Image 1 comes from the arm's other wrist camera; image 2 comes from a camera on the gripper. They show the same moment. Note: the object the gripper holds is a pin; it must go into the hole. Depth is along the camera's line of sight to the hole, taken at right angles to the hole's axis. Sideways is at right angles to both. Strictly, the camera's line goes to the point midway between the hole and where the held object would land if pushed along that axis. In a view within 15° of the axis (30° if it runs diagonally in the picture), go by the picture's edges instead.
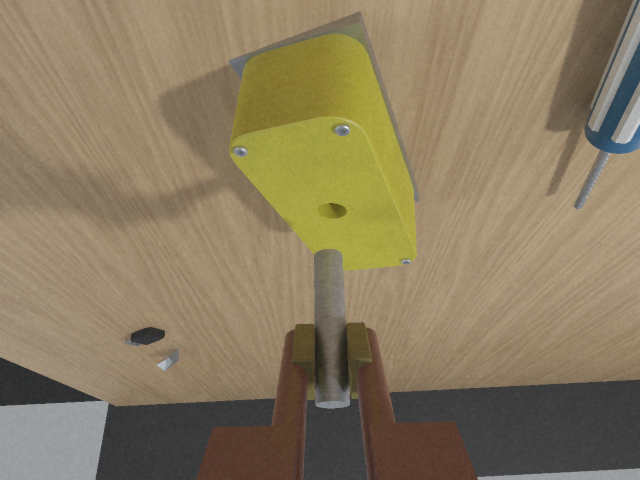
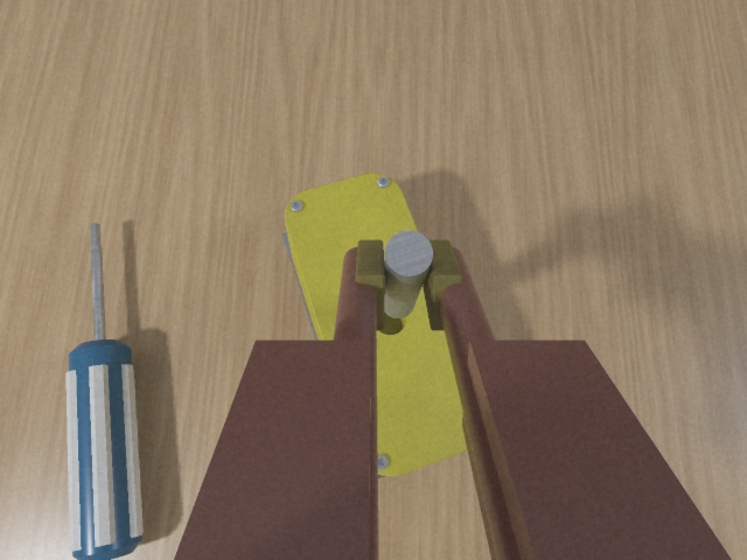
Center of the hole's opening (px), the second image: (389, 319)
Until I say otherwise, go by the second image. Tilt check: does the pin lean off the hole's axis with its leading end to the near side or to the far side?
Far side
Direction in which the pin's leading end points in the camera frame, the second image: [0.00, 0.25, 0.97]
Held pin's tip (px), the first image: (328, 256)
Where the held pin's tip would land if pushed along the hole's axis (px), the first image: (330, 211)
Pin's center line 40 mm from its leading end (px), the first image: (331, 373)
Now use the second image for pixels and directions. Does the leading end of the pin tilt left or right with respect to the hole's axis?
Right
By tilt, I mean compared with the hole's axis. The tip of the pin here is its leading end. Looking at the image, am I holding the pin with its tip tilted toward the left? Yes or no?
No
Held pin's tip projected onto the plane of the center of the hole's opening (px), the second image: (391, 317)
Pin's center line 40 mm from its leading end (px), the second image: (406, 265)
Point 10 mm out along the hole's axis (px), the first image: (330, 235)
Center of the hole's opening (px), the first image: (332, 211)
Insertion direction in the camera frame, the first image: [0.05, -0.89, 0.46]
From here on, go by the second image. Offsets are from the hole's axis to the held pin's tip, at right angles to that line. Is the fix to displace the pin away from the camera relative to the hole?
No
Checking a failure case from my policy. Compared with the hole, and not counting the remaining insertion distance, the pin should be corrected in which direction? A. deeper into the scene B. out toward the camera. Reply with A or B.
B
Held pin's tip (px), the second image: (398, 302)
